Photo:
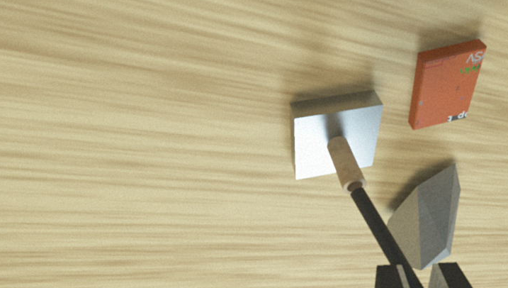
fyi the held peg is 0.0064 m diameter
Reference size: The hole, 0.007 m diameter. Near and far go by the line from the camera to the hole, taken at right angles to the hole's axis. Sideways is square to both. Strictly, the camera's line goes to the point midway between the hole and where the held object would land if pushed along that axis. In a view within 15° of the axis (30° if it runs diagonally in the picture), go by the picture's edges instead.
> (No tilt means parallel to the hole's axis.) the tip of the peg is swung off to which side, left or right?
left
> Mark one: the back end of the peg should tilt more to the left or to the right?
left
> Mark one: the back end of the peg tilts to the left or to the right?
right
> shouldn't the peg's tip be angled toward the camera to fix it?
no
